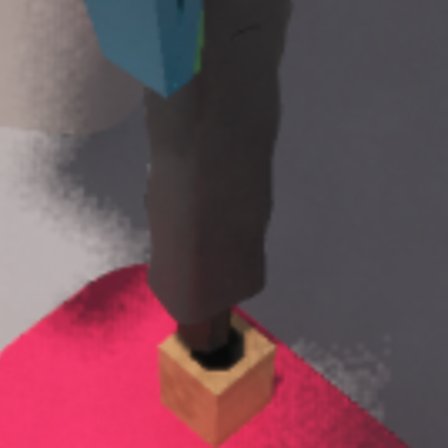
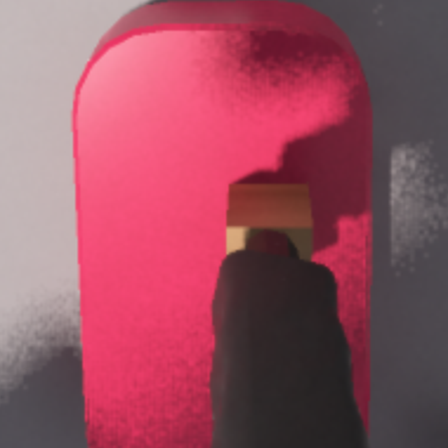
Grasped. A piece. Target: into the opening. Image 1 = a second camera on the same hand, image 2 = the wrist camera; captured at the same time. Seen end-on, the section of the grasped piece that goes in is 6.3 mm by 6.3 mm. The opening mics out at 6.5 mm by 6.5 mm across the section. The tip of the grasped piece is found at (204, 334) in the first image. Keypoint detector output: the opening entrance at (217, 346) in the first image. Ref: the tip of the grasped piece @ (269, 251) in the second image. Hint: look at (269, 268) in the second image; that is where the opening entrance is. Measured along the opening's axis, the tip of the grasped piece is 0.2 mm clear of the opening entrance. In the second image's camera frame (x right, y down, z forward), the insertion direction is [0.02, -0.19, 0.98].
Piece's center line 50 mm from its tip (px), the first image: (216, 33)
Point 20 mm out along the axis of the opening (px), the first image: (219, 247)
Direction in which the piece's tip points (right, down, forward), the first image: [-0.03, 0.50, 0.86]
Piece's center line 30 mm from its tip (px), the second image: (282, 399)
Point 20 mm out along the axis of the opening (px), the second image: (271, 360)
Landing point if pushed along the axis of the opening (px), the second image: (269, 250)
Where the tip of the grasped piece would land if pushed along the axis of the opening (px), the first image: (204, 335)
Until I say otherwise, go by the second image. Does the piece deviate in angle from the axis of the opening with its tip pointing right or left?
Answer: Left
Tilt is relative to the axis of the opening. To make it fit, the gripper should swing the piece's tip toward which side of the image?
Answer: Right
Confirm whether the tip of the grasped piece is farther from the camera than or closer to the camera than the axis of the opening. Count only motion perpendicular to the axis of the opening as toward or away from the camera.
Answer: Closer
